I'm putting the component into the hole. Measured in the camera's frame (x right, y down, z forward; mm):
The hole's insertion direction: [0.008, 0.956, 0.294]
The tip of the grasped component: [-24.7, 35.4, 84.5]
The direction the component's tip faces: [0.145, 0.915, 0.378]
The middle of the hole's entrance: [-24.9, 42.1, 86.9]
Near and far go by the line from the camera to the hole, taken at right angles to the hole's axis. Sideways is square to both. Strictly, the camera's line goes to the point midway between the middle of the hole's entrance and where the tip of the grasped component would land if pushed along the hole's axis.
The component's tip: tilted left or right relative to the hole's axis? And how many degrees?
right, 9°
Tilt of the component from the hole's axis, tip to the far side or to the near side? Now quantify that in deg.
far side, 2°
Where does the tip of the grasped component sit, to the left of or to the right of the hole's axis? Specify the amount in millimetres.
right, 0.2 mm
